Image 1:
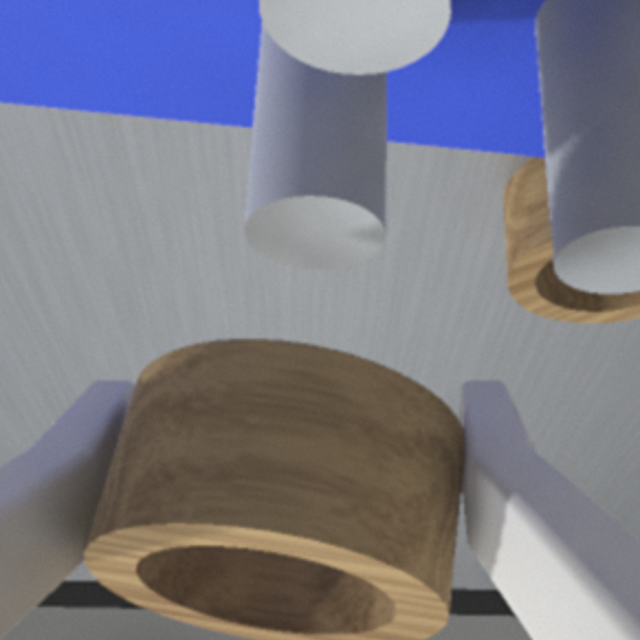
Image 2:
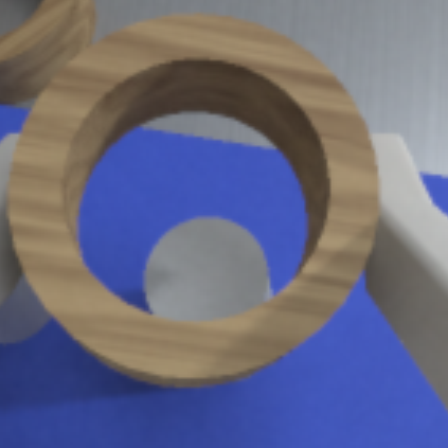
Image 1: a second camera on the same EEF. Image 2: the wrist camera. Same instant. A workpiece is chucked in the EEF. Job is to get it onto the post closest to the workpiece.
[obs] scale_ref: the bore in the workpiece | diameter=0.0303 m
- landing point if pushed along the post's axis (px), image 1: [310, 239]
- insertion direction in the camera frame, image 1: [0.00, -0.87, 0.49]
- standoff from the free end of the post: 0.0273 m
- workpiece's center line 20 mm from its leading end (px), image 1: [269, 579]
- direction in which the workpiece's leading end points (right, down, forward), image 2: [-0.13, 0.36, 0.92]

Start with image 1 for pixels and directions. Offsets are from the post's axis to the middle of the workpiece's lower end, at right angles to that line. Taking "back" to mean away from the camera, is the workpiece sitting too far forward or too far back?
too far back
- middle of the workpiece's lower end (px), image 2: [193, 221]
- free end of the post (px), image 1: [315, 235]
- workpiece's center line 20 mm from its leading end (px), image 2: [197, 187]
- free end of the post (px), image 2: [206, 277]
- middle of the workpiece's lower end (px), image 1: [301, 423]
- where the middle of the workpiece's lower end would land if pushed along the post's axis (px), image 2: [211, 270]

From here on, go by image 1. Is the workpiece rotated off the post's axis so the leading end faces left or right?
right

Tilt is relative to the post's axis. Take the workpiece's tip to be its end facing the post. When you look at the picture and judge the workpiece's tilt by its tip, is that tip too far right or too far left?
The tip is too far right.
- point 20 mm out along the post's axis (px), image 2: [193, 244]

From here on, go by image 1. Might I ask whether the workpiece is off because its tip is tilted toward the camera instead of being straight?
No

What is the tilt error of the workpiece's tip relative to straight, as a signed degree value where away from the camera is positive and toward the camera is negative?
+4°
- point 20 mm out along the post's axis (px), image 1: [308, 367]

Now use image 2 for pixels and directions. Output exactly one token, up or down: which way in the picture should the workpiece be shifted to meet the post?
down

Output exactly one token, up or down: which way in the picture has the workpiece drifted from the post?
up
